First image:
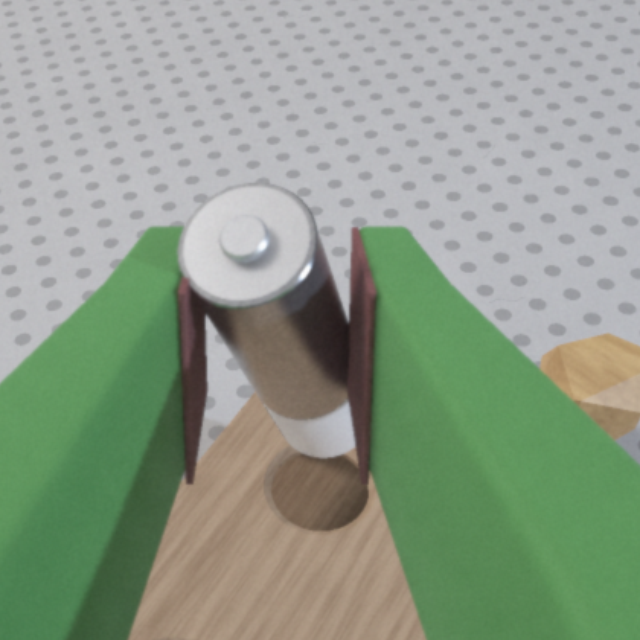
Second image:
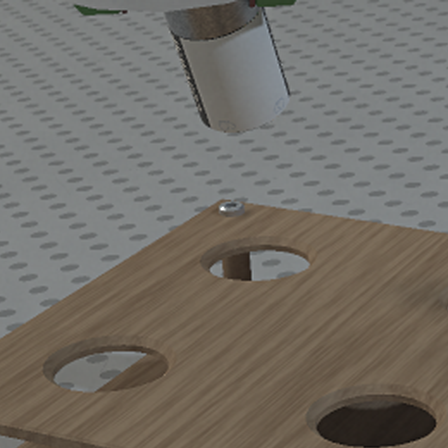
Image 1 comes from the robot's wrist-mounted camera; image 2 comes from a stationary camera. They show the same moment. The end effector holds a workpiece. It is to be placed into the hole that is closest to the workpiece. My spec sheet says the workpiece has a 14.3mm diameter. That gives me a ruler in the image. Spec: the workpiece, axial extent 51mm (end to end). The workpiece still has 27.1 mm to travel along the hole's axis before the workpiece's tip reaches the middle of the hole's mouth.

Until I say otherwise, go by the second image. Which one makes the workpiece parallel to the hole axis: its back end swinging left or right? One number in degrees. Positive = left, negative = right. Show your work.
Tip at (245, 105)
10 mm back along its center line: (227, 50)
If it were straight, that would be at (240, 40)
The difference has a component of 13.4 px left
At about 6.7 px/mm, that's 13.4 / 6.7 = 2.0 mm
Its back end leans asin(2.0 / 10) = 12° that way, so its tip points right
Final answer: -12
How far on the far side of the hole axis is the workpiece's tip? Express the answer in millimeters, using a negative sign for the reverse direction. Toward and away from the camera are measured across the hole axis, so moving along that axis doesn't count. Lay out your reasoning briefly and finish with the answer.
The second image: tip at (245, 105), hole at (259, 257)
The first image: tip at (325, 410), hole at (320, 484)
Let g be the gap along the axis, d the offset away from the second image's camera, and s the offset to the right in the second image
s ≈ -0.2 mm
In the second image it looks 23.3 mm out along the axis: 0.93 g + 0.37 d = 23.3
In the first image it looks 10.6 mm out along the axis: 0.55 g + 0.84 d + 0.06 s = 10.6
Solving: g = 27.1 mm, d = -5.1 mm
Final answer: -5.1
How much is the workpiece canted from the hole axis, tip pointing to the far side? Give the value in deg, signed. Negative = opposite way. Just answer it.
17
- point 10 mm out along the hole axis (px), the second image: (254, 199)
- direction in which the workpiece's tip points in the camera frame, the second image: [0.17, 0.64, 0.75]
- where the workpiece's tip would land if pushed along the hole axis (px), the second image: (258, 269)
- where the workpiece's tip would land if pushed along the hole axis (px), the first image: (319, 510)
